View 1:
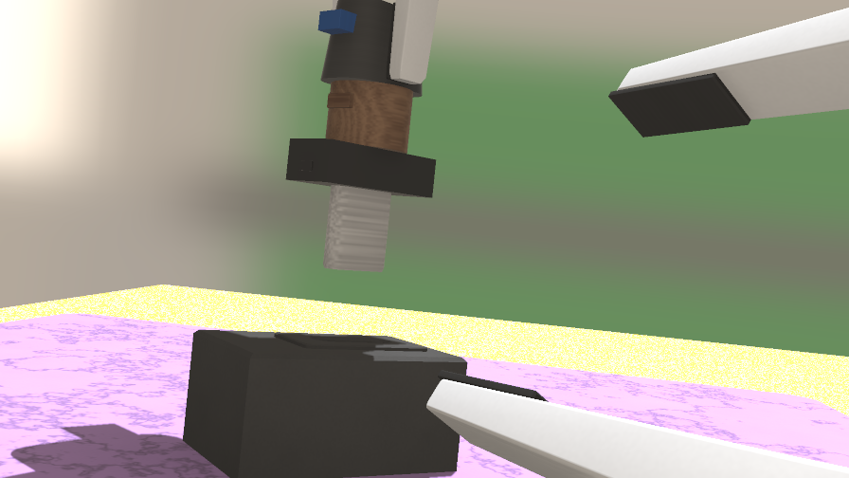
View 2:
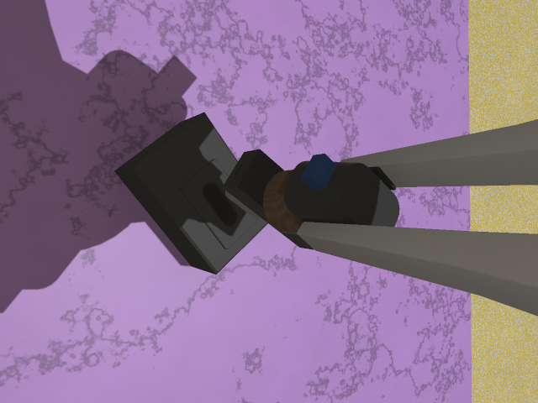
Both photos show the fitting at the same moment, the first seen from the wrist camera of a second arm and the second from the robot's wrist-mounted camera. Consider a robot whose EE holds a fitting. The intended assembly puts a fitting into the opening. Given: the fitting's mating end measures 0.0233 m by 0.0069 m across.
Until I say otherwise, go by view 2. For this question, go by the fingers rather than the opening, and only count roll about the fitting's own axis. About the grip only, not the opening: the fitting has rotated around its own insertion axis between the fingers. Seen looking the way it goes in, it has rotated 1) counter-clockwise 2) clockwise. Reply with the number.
1
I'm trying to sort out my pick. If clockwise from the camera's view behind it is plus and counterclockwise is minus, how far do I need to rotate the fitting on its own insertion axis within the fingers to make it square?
4°
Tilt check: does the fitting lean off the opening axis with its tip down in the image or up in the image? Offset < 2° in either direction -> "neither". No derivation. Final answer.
neither
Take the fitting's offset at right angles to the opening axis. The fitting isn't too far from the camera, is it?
Yes, it is.
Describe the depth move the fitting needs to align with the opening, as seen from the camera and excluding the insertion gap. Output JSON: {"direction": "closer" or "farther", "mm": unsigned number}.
{"direction": "closer", "mm": 1.1}
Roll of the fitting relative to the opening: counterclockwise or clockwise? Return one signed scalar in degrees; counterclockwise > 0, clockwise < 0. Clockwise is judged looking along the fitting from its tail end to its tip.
+17
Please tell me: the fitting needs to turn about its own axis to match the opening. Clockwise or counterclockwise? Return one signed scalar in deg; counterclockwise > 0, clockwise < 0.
-17
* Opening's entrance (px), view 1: (351, 339)
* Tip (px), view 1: (353, 269)
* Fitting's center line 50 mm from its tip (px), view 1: (370, 107)
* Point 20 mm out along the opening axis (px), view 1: (357, 274)
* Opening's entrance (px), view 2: (221, 204)
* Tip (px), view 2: (243, 201)
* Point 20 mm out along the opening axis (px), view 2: (240, 205)
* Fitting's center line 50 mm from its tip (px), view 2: (310, 202)
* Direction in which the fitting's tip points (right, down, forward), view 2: [-0.54, 0.00, 0.84]
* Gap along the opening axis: 21.1 mm
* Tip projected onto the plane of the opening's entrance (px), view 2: (223, 201)
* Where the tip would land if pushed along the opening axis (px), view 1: (346, 338)
